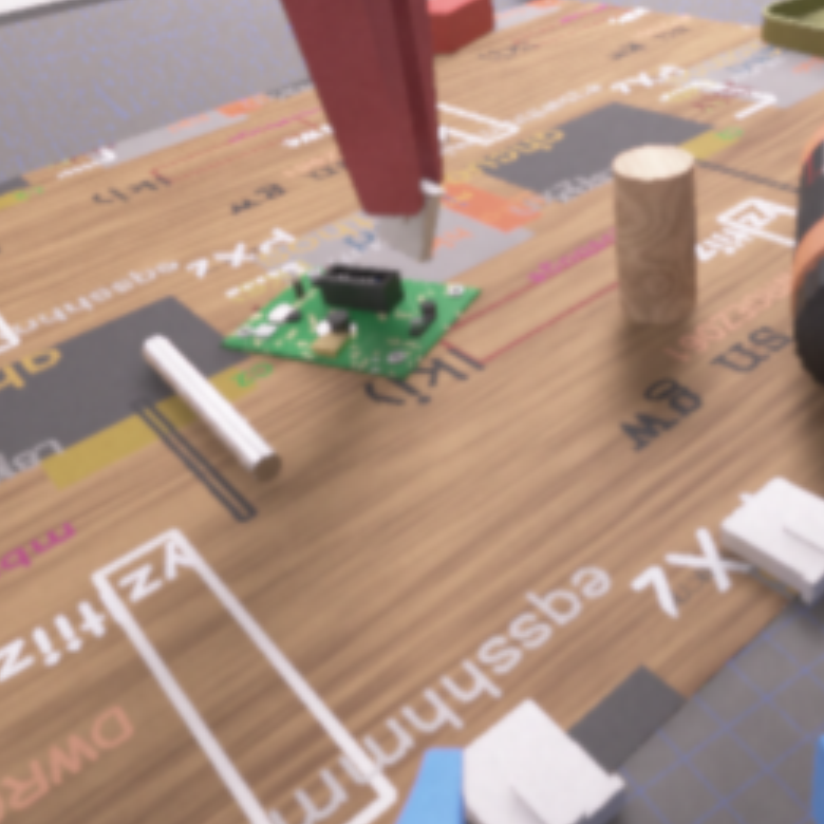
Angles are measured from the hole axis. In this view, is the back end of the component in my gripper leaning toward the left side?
No
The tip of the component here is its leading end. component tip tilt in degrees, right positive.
-18
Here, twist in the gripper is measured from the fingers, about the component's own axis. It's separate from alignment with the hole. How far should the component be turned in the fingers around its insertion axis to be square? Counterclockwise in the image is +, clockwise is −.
28°
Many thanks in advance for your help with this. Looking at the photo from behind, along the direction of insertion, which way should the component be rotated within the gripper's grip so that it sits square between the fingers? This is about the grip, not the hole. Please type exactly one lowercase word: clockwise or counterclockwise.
counterclockwise
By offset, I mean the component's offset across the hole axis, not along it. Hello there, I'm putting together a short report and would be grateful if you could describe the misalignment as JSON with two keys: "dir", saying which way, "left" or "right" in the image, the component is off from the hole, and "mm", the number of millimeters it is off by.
{"dir": "right", "mm": 14.0}
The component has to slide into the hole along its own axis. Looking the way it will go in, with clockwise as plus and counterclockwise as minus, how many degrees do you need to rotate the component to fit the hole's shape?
-17°
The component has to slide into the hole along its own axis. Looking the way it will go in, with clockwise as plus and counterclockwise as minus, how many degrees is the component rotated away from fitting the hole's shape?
+17°
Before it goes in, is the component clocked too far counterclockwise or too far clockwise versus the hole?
clockwise
